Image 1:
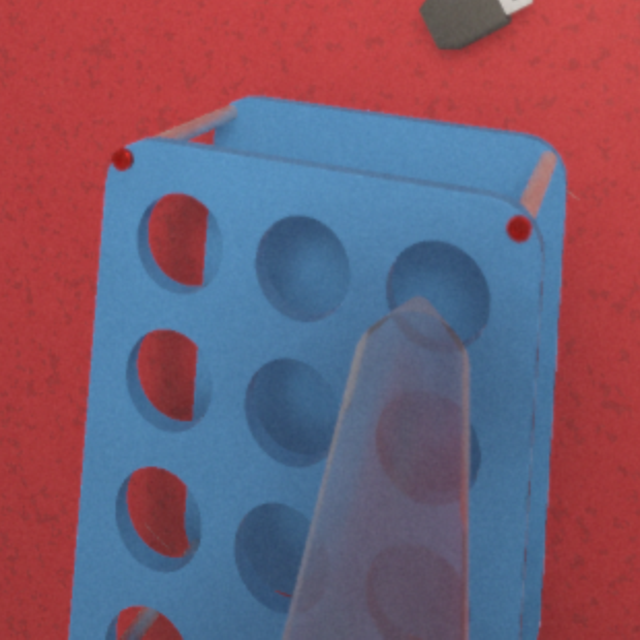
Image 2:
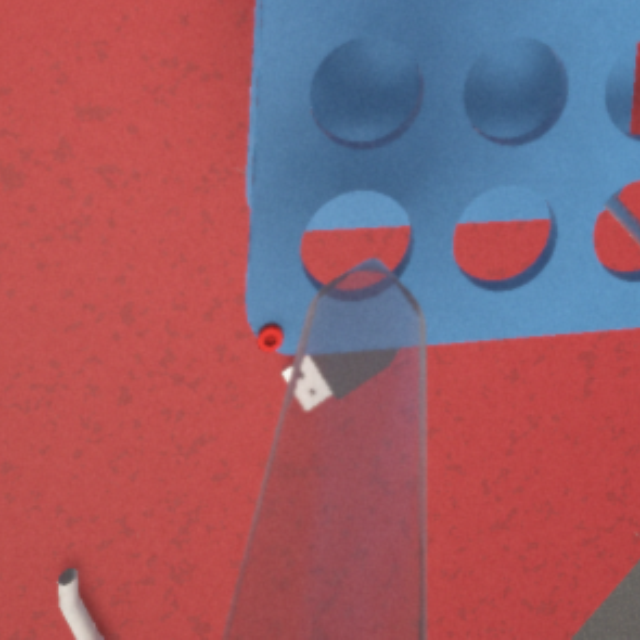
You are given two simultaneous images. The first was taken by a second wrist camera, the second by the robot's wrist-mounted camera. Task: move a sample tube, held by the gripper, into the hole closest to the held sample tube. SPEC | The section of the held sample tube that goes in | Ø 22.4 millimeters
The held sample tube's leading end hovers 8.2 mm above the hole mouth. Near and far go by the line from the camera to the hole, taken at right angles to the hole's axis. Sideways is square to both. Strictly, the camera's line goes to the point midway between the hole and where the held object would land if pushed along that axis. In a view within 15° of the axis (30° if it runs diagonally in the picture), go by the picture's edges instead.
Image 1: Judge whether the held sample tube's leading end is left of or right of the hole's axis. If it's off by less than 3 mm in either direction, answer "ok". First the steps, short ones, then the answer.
Tip at x=418, y=309, hole at x=437, y=296
Gap along the axis ≈ 8.2 mm
Pushed straight in, it lands at x=429, y=291
Its miss has a component of 9.4 px left
Scale that way ≈ 4.54 px/mm
Offset = 9.4 / 4.54 = 2.1 mm
Answer: ok
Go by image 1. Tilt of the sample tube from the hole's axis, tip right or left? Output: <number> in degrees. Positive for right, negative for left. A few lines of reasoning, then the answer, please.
Tip at x=418, y=309
50 mm back along its center line: x=394, y=501
If it were straight, that would be at x=319, y=473
The difference has a component of 79.9 px right
At about 7.04 px/mm, that's 79.9 / 7.04 = 11.3 mm
Its rear end leans asin(11.3 / 50) = 13° that way, so its tip points left
Answer: -13
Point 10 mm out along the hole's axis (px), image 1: x=424, y=318
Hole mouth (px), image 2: x=358, y=246
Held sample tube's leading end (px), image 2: x=372, y=271
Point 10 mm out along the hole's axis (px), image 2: x=365, y=273
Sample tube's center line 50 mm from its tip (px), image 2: x=348, y=464
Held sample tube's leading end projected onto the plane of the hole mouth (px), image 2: x=366, y=249
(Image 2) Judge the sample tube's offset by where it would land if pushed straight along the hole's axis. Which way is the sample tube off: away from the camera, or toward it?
away
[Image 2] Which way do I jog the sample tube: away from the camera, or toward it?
toward
